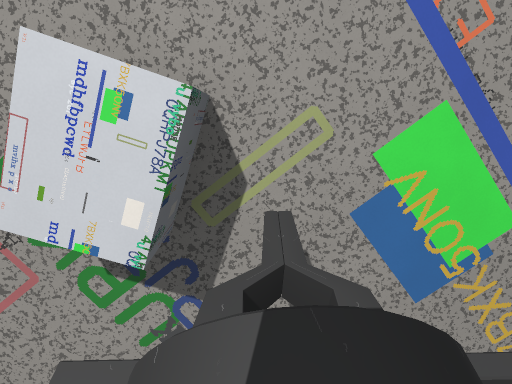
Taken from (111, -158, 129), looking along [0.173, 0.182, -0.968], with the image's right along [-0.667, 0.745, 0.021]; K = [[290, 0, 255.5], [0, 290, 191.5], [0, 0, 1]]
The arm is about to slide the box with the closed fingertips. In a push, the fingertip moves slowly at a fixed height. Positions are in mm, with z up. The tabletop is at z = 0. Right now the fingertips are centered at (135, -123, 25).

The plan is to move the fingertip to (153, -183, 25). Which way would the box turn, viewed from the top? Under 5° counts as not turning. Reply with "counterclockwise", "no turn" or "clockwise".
no turn

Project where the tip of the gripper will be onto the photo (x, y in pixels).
(121, 160)
